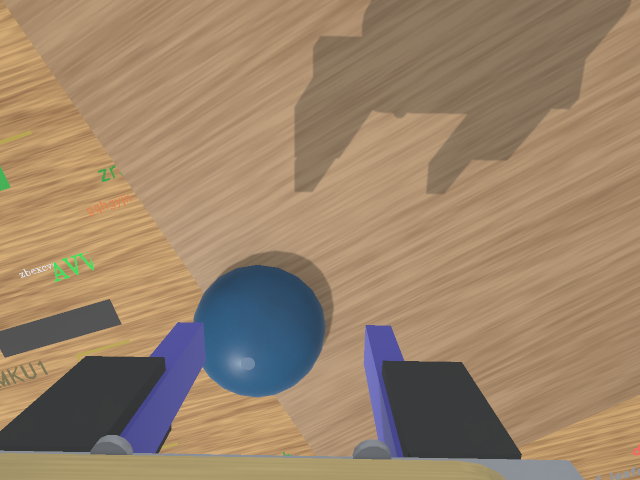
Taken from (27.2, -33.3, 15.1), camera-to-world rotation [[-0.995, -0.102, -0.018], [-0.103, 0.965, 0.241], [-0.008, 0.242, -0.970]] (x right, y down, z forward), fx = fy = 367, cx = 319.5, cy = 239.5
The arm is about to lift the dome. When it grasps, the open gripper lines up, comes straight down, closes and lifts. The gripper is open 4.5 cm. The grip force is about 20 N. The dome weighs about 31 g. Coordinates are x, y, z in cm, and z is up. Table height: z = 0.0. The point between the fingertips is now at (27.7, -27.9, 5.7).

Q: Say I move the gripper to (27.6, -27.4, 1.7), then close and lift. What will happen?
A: A finger hits the dome on the way in.
